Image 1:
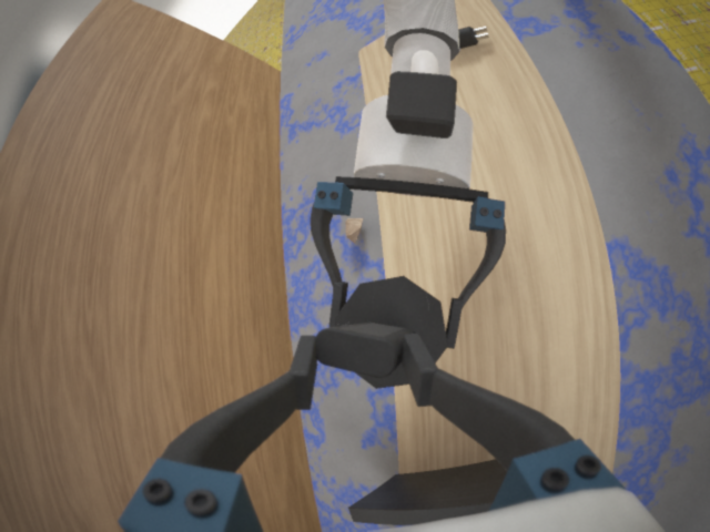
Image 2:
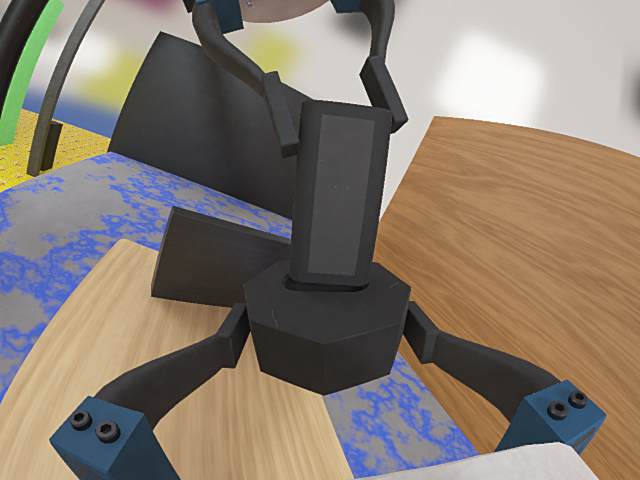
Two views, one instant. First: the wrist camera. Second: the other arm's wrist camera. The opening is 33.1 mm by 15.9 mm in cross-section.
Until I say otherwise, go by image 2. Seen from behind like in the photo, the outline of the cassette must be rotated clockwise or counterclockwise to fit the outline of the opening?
clockwise

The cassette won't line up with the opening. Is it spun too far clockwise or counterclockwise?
It's spun 3.8° too far counterclockwise.

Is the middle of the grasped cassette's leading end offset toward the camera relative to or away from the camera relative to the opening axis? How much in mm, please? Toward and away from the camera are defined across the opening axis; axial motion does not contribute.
Toward, 2.4 mm

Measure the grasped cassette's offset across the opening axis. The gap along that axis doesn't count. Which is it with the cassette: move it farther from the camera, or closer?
Move it farther from the camera, 2.4 mm.

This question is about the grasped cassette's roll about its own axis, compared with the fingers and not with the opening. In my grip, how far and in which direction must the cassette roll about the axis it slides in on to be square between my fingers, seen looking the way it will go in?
10.4° counterclockwise

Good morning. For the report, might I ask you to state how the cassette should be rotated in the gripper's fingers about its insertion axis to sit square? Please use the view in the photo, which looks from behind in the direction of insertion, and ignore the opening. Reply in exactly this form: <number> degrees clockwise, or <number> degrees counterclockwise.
10.4 degrees counterclockwise

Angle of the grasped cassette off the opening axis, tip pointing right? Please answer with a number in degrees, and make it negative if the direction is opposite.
-5.5

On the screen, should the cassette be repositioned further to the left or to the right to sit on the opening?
It should be repositioned further to the left.
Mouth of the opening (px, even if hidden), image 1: (389, 341)
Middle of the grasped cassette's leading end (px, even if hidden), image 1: (387, 337)
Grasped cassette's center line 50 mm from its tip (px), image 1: (364, 348)
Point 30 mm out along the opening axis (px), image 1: (384, 348)
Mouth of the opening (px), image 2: (325, 280)
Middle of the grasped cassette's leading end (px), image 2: (328, 277)
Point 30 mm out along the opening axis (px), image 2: (325, 208)
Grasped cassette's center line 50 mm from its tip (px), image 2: (343, 147)
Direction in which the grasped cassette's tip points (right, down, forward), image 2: [-0.09, 0.94, 0.34]
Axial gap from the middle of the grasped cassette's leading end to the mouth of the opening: 2.7 mm
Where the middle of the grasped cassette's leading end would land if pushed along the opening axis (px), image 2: (328, 283)
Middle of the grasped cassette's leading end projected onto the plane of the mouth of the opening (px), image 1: (388, 337)

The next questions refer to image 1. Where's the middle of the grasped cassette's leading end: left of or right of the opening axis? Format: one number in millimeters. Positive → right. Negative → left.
-0.9

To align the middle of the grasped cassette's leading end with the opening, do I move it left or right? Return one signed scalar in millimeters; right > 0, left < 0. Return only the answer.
+0.9
